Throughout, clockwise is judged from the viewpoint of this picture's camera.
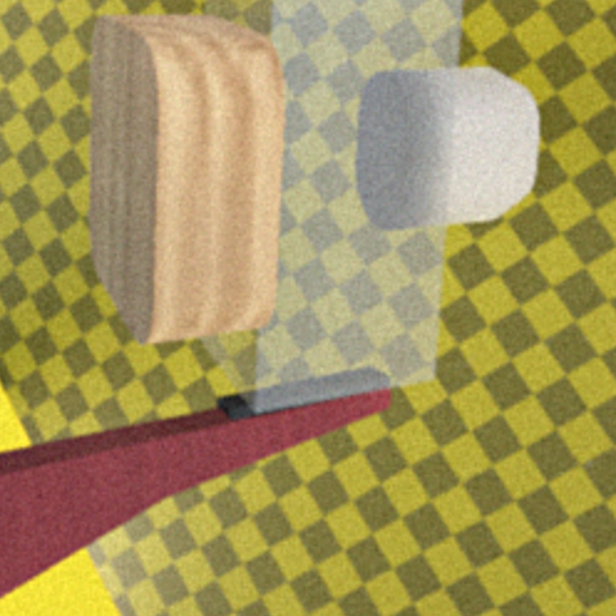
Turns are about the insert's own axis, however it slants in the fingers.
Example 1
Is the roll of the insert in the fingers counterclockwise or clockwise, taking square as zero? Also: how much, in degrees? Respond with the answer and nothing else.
Clockwise, 12.8°
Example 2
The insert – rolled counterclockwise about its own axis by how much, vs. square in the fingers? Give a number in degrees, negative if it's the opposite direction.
-12.8
